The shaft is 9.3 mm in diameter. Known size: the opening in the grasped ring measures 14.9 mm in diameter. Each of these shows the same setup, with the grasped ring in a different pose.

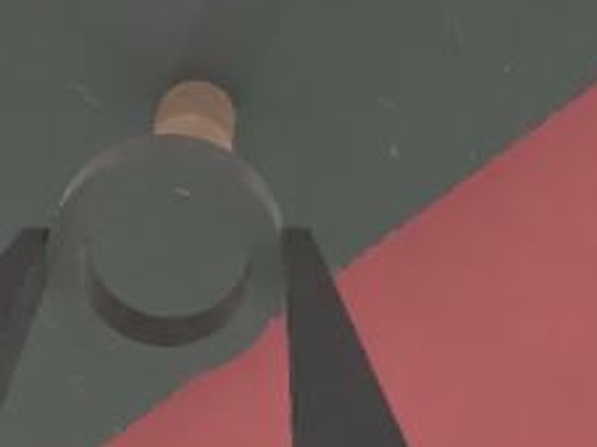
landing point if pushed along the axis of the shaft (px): (184, 159)
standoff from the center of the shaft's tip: 25.5 mm

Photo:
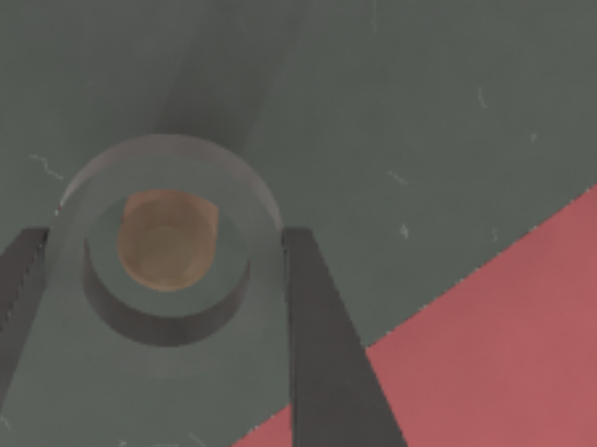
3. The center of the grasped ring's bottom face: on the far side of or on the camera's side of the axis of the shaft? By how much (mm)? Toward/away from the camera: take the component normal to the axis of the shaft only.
1.6 mm to the camera's side
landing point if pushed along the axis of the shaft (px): (170, 237)
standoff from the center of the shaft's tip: 1.4 mm

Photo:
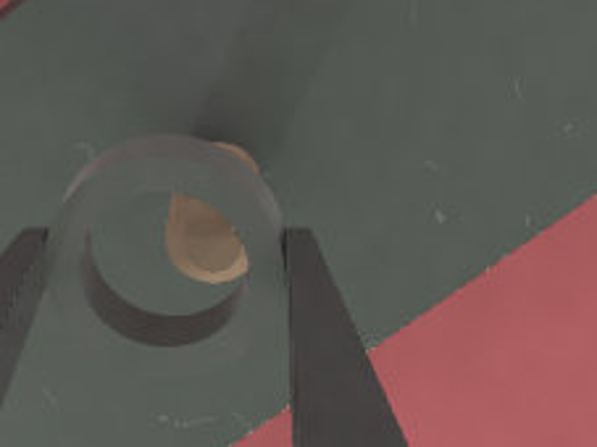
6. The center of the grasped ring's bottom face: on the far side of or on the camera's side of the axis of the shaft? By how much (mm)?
2.4 mm to the camera's side
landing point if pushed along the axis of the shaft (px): (174, 220)
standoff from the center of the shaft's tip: 5.0 mm

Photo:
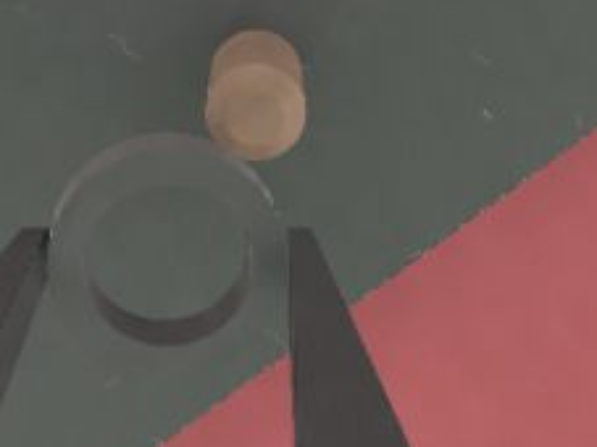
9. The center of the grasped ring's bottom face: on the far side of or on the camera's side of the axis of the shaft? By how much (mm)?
12.0 mm to the far side
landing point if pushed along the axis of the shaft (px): (168, 232)
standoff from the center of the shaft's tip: 3.1 mm

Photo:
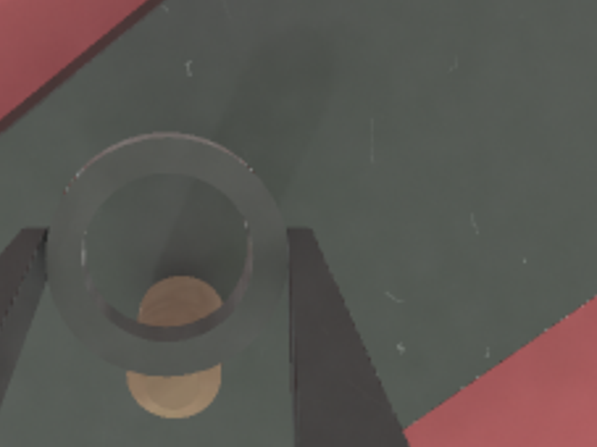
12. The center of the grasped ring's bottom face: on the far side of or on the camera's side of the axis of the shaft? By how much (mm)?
15.6 mm to the camera's side
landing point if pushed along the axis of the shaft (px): (168, 234)
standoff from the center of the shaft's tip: 3.3 mm

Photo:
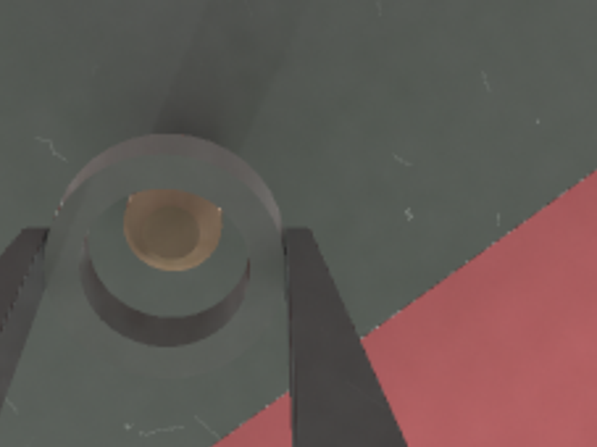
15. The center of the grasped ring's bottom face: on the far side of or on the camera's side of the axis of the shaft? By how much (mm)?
0.0 mm
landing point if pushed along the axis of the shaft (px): (171, 232)
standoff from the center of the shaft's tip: 2.6 mm

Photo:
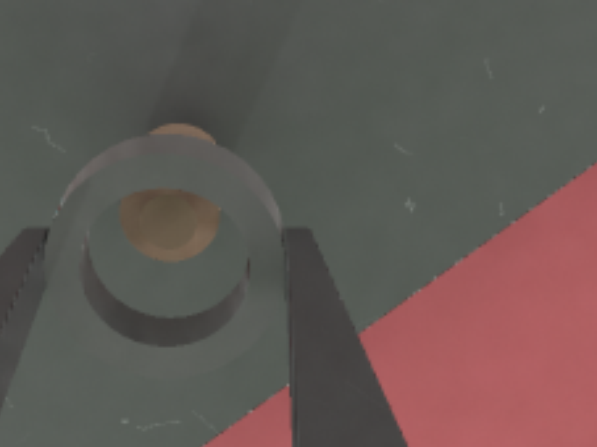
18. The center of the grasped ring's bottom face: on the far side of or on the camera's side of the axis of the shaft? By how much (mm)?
1.7 mm to the far side
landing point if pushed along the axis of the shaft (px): (169, 240)
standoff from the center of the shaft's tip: 0.7 mm

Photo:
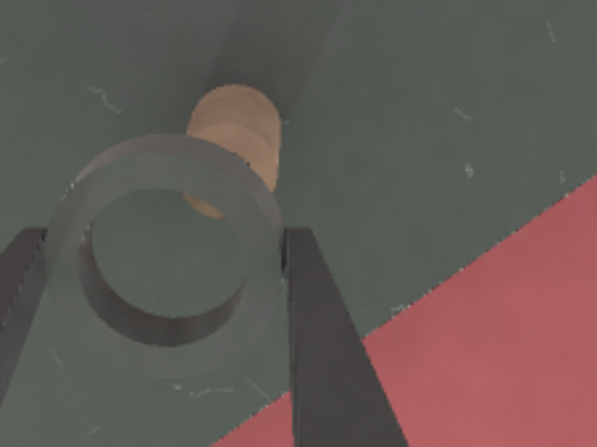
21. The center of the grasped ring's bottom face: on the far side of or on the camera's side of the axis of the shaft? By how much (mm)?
6.9 mm to the far side
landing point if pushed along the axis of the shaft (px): (173, 239)
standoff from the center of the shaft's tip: 1.1 mm
